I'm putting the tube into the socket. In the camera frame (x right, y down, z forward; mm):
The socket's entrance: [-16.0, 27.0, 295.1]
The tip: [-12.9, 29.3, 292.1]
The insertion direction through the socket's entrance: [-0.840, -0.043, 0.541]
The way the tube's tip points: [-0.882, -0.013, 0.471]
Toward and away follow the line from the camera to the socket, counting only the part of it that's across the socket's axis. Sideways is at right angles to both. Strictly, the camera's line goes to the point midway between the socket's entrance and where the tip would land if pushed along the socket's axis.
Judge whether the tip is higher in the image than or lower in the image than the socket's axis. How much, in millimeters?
2.3 mm lower
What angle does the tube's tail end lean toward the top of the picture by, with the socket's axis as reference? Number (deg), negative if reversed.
2
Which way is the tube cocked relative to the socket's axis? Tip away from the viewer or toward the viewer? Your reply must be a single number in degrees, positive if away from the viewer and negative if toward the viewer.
-4
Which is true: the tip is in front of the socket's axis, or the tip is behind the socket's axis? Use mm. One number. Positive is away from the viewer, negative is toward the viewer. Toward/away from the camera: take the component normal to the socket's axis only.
-0.5
